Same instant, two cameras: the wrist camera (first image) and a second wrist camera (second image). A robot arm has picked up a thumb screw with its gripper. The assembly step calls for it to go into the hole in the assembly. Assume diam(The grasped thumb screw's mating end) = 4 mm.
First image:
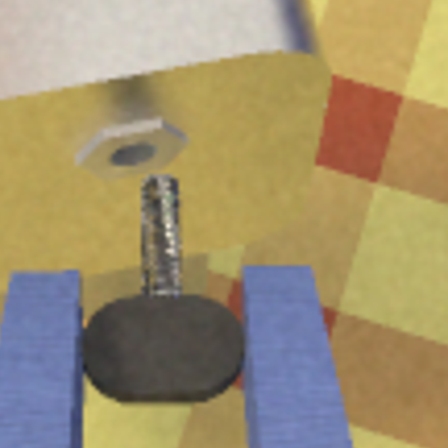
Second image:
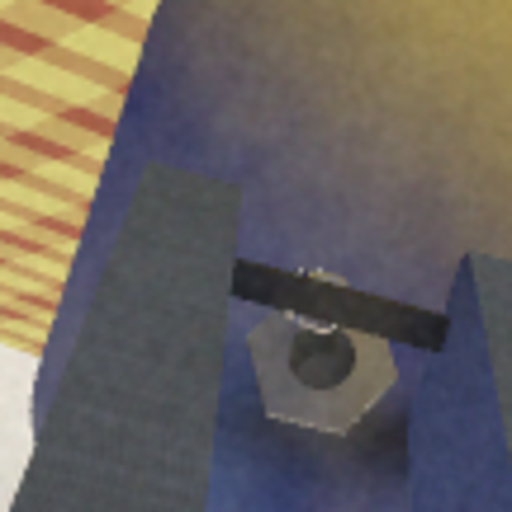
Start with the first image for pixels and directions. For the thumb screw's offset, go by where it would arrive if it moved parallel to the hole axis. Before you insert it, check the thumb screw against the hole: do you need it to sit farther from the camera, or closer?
Closer
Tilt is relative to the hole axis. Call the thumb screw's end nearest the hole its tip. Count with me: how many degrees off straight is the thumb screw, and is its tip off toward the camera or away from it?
14.4 degrees, away from the camera.
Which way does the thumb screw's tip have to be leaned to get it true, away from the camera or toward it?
Toward
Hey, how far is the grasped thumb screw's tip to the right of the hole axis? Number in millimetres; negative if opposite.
1.9
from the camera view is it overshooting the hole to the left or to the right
to the right
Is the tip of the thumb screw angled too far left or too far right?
Too far right
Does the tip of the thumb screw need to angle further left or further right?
Further left
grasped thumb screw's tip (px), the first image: (159, 184)
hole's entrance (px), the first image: (133, 155)
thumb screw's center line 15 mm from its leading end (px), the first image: (162, 309)
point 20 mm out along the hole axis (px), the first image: (176, 343)
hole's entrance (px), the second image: (321, 356)
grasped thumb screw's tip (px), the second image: (303, 296)
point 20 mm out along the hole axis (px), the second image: (313, 287)
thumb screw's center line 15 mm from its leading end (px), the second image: (324, 301)
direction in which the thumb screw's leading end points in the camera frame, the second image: [-0.13, 0.16, 0.98]
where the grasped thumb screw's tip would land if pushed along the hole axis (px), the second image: (304, 303)
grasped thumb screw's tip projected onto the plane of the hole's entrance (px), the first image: (155, 165)
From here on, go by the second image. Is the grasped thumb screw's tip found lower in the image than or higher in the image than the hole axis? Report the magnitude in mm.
higher, 3.9 mm
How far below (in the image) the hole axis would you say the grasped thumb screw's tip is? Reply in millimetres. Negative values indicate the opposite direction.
-3.9
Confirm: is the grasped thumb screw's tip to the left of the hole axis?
yes
